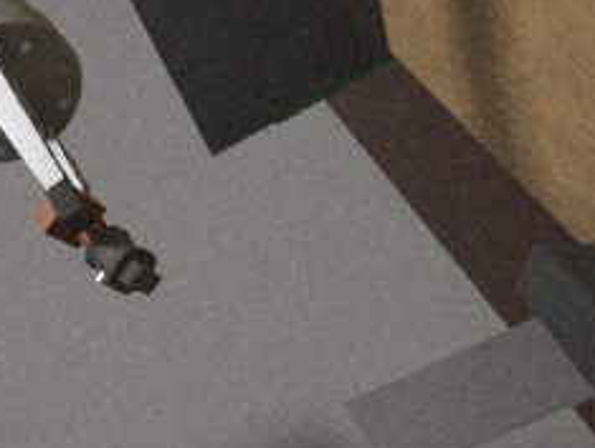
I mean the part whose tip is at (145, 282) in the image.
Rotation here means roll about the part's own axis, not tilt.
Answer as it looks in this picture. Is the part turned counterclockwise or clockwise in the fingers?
counterclockwise
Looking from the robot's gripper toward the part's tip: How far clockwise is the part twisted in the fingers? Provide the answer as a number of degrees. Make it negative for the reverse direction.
15
